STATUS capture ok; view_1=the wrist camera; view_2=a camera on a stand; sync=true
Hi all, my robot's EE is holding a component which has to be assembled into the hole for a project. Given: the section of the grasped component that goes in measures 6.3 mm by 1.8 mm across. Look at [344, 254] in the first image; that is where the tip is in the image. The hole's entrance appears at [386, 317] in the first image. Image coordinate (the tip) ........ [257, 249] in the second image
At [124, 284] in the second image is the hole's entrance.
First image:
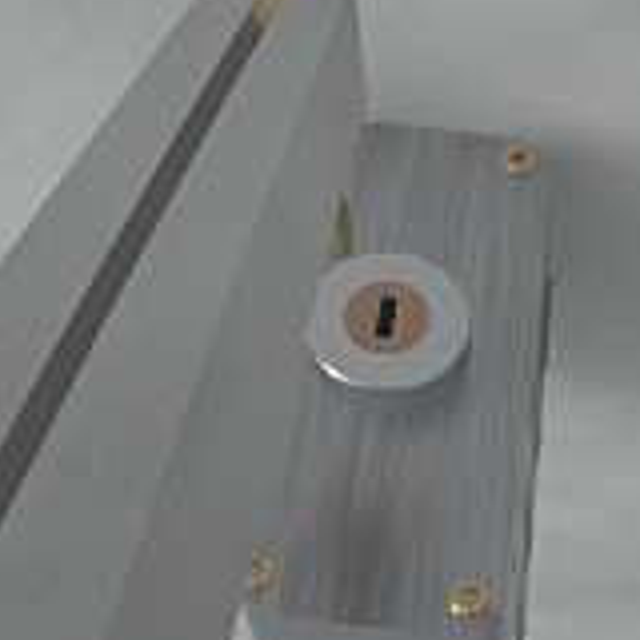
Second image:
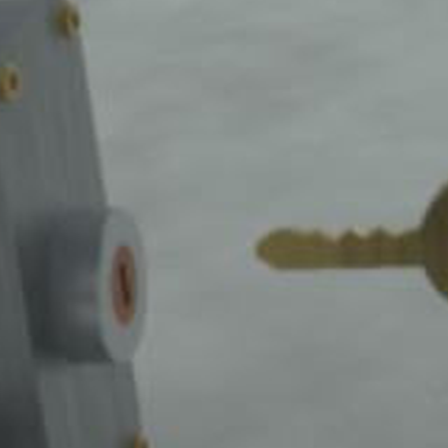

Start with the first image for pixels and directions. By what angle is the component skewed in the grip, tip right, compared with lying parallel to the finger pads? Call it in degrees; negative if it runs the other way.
0.0
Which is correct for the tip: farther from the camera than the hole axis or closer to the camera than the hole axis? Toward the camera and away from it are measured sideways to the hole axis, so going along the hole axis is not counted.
Closer
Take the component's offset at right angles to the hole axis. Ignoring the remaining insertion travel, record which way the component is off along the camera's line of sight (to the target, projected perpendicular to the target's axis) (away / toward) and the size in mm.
Toward, 2.5 mm
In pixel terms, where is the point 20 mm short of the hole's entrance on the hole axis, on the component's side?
[378, 238]
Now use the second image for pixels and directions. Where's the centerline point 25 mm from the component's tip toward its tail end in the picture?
[423, 244]
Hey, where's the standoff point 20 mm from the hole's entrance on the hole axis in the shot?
[251, 282]
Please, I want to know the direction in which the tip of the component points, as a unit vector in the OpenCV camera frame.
[-0.99, 0.05, 0.16]
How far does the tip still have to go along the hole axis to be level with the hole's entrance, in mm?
20.5 mm
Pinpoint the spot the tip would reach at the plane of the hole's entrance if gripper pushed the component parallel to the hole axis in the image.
[128, 252]
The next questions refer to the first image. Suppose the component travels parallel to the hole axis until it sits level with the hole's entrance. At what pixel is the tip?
[354, 335]
